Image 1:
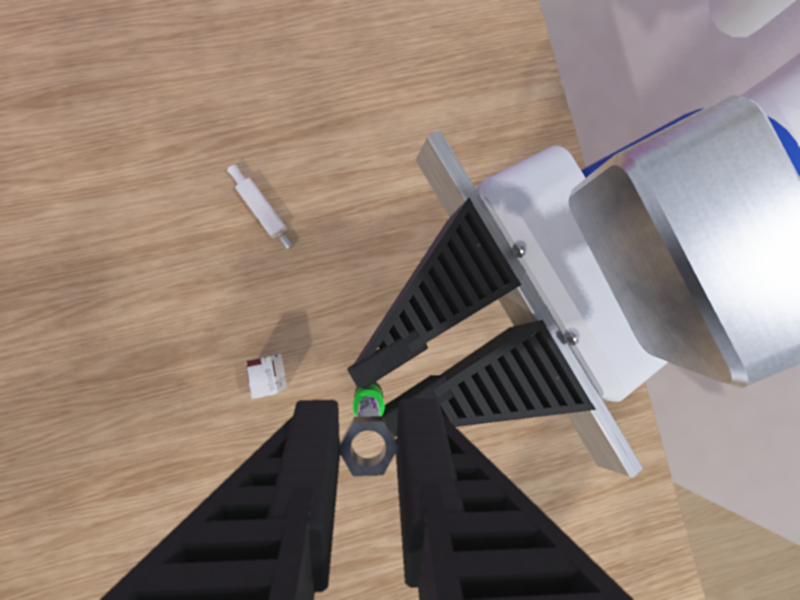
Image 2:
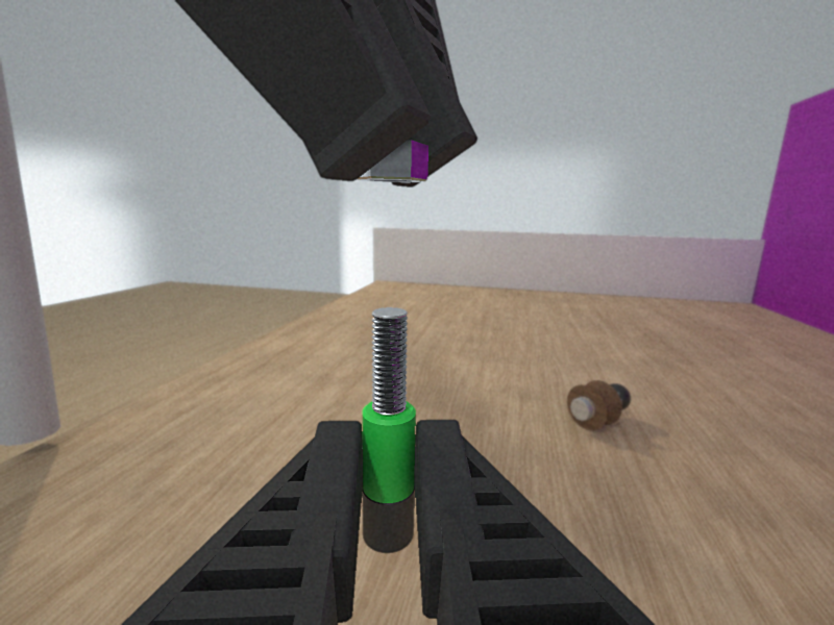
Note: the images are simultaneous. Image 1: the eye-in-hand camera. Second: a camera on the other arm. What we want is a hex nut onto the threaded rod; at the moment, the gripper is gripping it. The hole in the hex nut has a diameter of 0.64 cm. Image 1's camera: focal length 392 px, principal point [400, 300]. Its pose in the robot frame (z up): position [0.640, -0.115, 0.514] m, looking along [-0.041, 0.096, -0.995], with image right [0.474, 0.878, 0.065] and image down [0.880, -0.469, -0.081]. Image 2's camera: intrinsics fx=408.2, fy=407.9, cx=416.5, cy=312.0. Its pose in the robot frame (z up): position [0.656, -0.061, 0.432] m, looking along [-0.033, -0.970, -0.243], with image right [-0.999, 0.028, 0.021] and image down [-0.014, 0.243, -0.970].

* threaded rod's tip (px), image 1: [368, 419]
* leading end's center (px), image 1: [368, 441]
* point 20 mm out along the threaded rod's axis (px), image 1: [368, 440]
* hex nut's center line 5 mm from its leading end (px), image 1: [368, 448]
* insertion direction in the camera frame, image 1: [-0.08, 0.09, 0.99]
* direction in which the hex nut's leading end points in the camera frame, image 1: [-0.08, 0.09, 0.99]
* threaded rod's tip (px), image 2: [389, 311]
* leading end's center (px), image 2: [390, 180]
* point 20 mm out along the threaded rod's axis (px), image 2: [390, 183]
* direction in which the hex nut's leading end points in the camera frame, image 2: [-0.02, 0.97, 0.26]
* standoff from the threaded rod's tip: 2.03 cm
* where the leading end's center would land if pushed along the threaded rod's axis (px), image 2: [389, 311]
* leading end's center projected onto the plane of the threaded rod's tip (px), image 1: [368, 419]
